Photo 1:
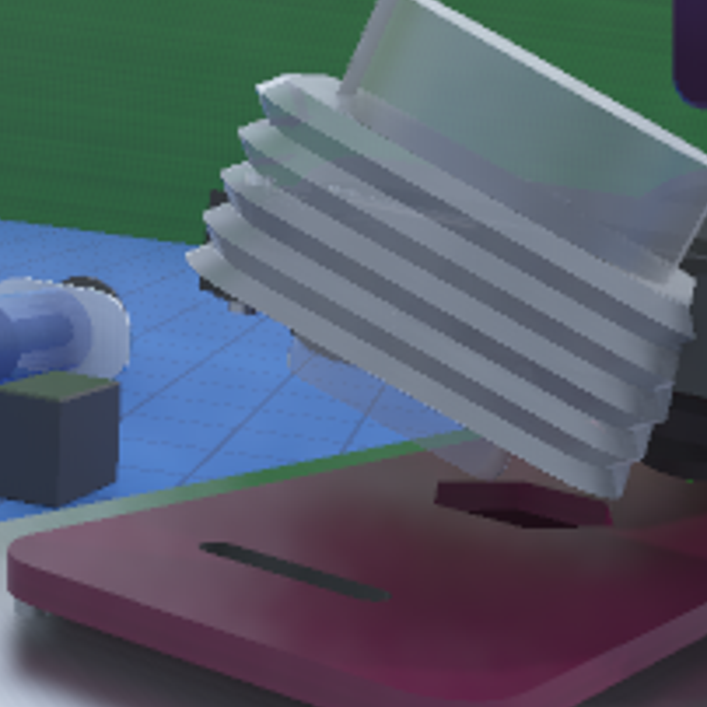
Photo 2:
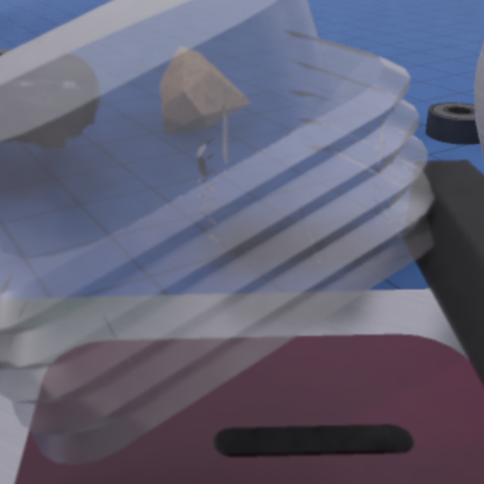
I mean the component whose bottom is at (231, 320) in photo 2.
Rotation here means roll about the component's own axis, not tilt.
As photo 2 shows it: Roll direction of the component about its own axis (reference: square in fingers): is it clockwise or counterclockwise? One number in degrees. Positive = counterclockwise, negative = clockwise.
23
